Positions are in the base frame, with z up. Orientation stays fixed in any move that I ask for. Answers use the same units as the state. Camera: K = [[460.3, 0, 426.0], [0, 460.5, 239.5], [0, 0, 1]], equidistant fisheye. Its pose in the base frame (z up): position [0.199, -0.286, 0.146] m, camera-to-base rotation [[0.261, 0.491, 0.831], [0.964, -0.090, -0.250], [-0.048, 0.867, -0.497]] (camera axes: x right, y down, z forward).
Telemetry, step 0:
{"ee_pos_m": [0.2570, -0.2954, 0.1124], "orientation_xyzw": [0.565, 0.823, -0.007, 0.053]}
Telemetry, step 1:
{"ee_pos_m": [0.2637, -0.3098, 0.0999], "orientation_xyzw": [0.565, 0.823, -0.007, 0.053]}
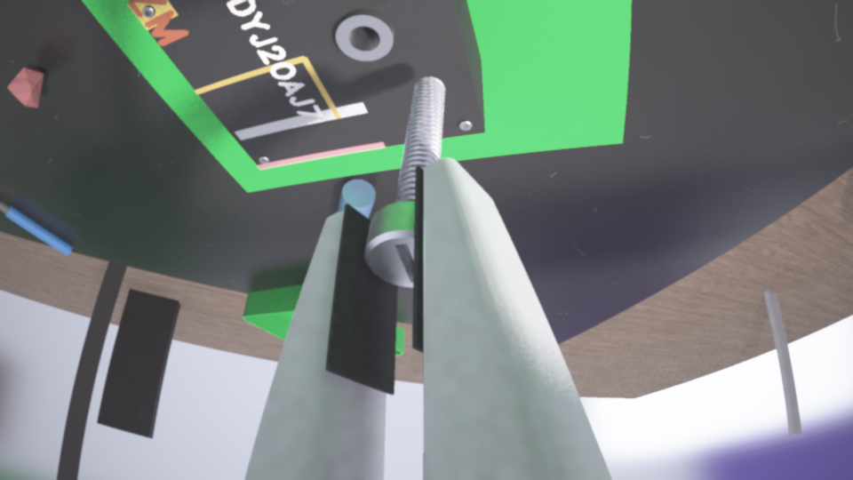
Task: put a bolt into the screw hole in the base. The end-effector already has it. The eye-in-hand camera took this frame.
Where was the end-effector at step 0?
[0.2570, -0.2954, 0.1124]
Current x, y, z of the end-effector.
[0.2637, -0.3098, 0.0999]
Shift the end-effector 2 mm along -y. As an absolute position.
[0.2637, -0.3118, 0.0999]
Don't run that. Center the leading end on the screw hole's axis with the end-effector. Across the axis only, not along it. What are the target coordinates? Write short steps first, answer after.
Now at [0.2637, -0.3098, 0.0999]
Move by [-0.0124, -0.0148, 0.0000]
x: 0.2637 - 0.0124 = 0.2513
y: -0.3098 - 0.0148 = -0.3246
z: 0.0999 + 0.0000 = 0.0999
Final answer: [0.2513, -0.3246, 0.0999]
